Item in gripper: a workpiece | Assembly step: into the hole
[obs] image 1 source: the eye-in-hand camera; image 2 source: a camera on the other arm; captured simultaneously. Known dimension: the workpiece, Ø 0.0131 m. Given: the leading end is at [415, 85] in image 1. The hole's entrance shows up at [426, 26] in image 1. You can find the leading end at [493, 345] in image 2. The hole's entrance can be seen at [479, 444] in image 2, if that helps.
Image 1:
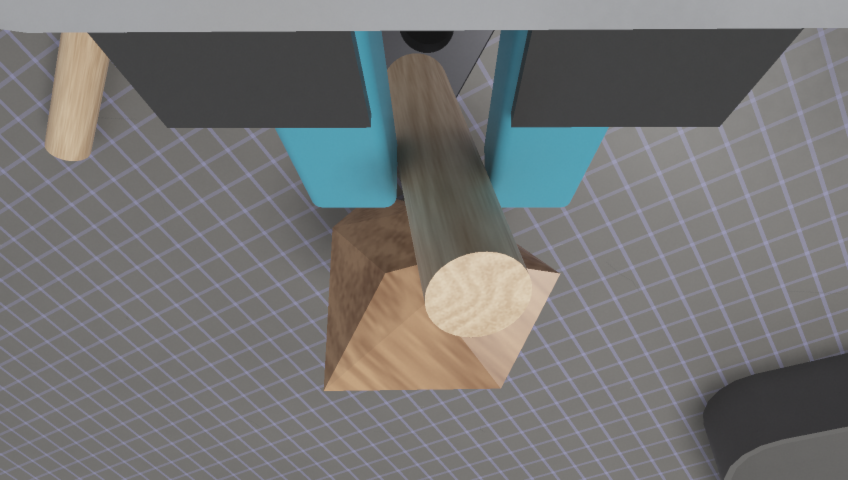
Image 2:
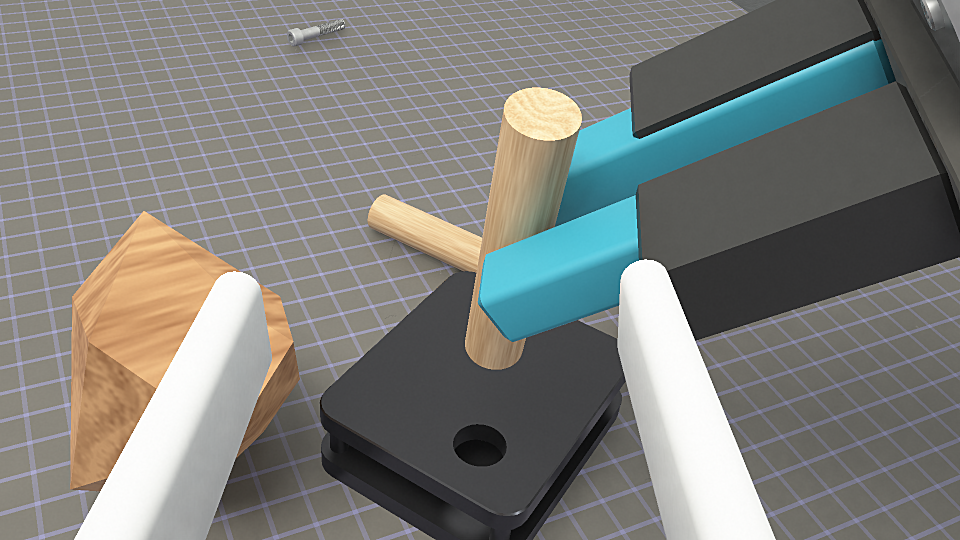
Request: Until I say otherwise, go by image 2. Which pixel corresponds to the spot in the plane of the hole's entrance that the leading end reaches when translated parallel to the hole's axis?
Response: [479, 444]

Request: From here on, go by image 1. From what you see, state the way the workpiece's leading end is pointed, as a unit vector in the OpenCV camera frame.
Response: [-0.12, -0.56, 0.82]

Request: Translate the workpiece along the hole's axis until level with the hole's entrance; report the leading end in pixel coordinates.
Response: [426, 26]

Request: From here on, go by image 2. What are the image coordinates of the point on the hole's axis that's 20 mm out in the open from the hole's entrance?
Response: [487, 389]

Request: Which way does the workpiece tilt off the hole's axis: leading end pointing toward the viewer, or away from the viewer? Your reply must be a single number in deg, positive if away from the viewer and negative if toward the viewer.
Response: +11

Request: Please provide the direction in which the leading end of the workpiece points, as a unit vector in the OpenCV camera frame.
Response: [-0.11, 0.62, 0.78]

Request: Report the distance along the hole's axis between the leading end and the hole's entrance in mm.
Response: 34.7 mm

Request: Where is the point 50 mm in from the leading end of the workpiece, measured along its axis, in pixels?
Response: [526, 189]

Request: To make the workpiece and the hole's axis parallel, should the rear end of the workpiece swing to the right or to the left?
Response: Left

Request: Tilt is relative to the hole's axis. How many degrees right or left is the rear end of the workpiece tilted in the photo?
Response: 2° right.

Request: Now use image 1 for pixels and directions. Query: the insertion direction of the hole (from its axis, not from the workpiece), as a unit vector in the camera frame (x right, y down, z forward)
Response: [0.07, -0.59, 0.80]

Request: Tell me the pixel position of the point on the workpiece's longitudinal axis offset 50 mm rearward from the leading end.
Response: [454, 216]
